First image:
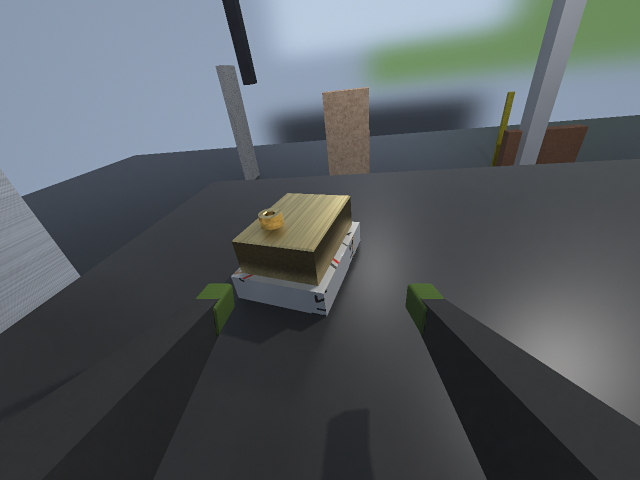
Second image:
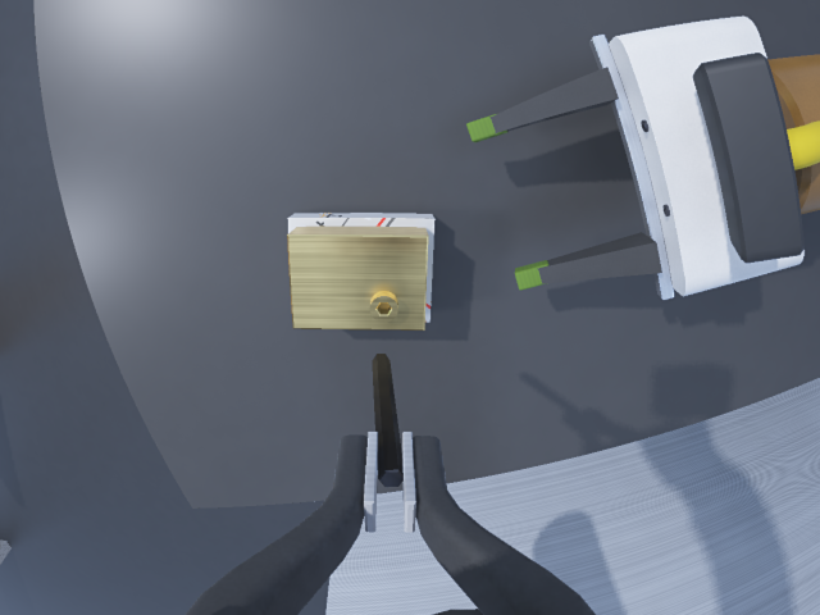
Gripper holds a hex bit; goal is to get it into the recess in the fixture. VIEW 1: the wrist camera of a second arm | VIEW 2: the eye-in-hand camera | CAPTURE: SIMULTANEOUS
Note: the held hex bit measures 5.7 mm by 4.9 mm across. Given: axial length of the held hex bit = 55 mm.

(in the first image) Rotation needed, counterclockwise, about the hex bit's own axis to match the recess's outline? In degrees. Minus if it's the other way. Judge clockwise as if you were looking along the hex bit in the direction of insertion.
0
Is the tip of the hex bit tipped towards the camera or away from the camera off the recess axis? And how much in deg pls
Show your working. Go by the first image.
Tip at [250, 84]
20 mm back along its center line: [235, 21]
If it were straight, that would be at [237, 21]
The difference has a component of 0.6 px towards the camera
At about 0.56 px/mm, that's 0.6 / 0.56 = 1.1 mm
Its back end leans asin(1.1 / 20) = 3° that way, so its tip points away from the camera
Answer: 3° away
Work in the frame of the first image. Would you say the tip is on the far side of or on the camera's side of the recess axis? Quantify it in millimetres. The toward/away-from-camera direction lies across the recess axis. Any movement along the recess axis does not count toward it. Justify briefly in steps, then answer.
The first image: tip at [250, 84], recess at [269, 213]
The second image: tip at [381, 360], recess at [383, 309]
Let g be the gap along the axis, d the offset away from the first image's camera, and s the offset to the right in the first image
s ≈ 4.1 mm
In the first image it looks 52.4 mm out along the axis: 0.91 g + 0.41 d - 0.01 s = 52.4
In the second image it looks 0.0 mm across the axis (right is positive): -0.79 d - 0.61 s = 0.0
Solving: g = 59.1 mm, d = -3.2 mm
Answer: 3.2 mm to the camera's side
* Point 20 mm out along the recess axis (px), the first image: [261, 176]
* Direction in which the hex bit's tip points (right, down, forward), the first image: [0.12, 0.81, 0.57]
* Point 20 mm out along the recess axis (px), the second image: [382, 327]
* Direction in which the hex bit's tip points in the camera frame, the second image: [-0.11, -0.38, 0.92]
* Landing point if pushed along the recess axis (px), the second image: [384, 298]
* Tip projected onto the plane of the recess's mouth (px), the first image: [278, 213]
